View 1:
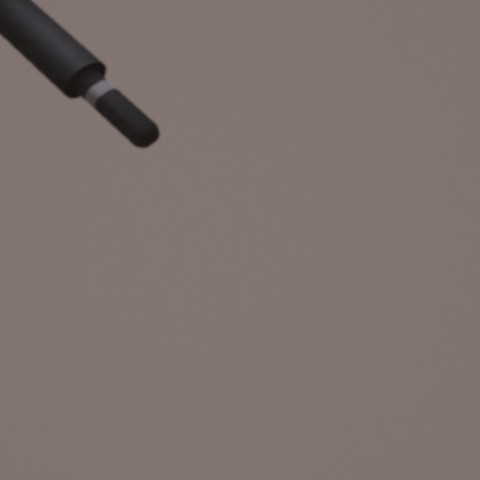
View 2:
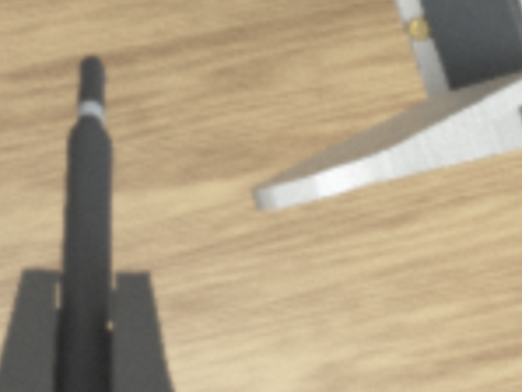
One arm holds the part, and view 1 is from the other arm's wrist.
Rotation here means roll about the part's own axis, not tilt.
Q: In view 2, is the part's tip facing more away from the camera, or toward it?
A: away

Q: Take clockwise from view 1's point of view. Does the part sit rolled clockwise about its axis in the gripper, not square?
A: yes

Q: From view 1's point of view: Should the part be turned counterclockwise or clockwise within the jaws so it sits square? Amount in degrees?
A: counterclockwise, 15°
